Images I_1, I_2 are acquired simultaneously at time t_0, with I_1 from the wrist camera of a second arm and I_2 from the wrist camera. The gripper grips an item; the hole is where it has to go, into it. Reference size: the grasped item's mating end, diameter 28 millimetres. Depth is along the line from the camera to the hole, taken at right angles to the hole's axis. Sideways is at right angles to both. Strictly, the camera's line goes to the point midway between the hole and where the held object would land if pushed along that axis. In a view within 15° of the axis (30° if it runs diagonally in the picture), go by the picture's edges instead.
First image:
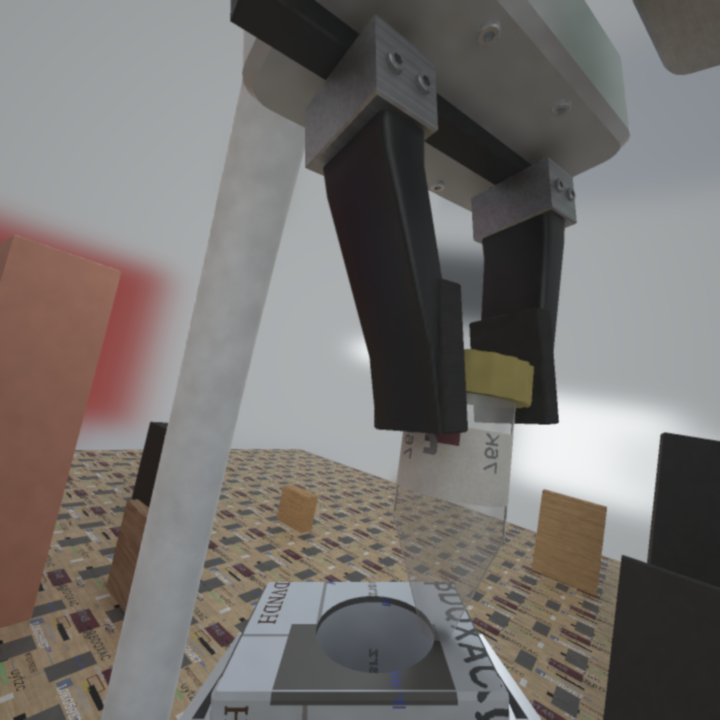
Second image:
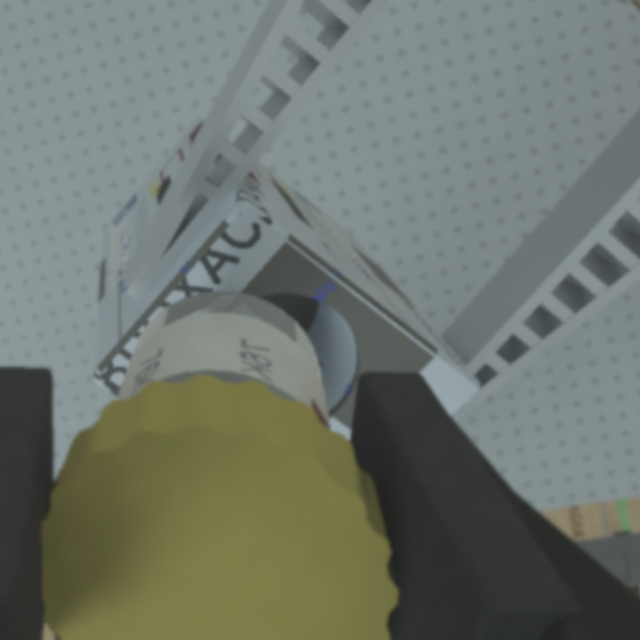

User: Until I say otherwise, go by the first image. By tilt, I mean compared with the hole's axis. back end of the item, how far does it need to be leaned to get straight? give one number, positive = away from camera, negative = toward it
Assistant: -5.1°
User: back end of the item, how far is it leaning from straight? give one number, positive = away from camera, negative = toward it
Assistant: +5.1°
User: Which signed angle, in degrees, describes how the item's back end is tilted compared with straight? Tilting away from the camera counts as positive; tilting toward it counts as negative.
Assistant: +5.1°
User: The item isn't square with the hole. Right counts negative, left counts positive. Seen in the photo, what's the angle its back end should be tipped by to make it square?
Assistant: 8.2°
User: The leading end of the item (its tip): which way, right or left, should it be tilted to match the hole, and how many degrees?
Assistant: Right, 8.2°
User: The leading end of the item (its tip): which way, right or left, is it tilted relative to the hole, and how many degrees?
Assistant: Left, 8.2°
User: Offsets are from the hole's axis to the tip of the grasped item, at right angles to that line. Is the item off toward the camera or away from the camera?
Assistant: toward the camera
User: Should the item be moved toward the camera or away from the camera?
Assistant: away from the camera
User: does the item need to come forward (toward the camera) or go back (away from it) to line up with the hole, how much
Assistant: back, 1.1 mm
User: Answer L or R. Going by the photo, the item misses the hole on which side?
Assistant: R
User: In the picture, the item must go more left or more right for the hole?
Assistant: More left
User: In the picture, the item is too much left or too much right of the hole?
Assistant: Too much right
